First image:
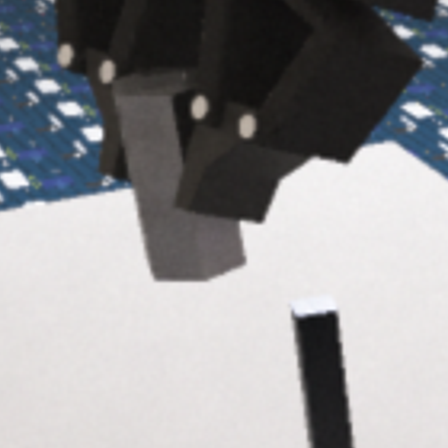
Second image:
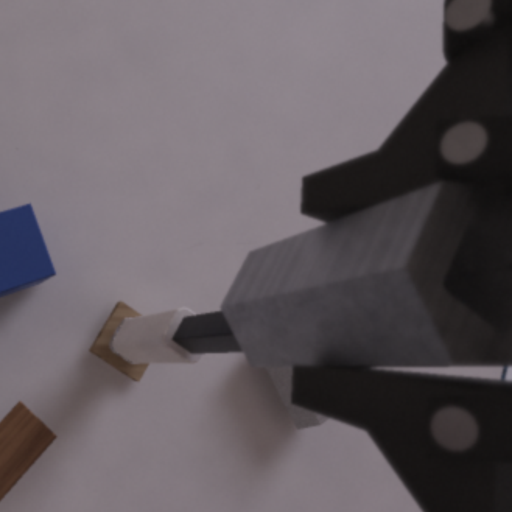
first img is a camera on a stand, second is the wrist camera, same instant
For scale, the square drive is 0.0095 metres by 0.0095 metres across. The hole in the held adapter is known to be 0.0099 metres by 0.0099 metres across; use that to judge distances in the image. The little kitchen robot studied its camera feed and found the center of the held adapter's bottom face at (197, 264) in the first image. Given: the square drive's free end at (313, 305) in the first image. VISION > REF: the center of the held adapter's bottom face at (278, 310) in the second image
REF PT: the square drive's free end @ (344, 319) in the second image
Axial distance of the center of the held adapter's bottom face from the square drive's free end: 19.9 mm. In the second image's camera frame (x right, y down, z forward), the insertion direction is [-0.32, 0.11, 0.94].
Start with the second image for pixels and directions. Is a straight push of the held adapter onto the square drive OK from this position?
No. Move the held adapter 3 mm toward the bottom of the picture and 30 mm further from the camera. Then push it straight on.
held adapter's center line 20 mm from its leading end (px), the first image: (180, 176)
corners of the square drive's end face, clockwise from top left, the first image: (289, 301), (330, 295), (338, 309), (296, 315)
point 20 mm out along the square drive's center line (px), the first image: (303, 223)
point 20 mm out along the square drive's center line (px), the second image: (418, 312)
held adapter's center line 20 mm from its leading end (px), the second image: (358, 296)
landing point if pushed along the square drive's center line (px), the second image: (220, 318)
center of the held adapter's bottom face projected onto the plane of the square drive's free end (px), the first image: (210, 349)
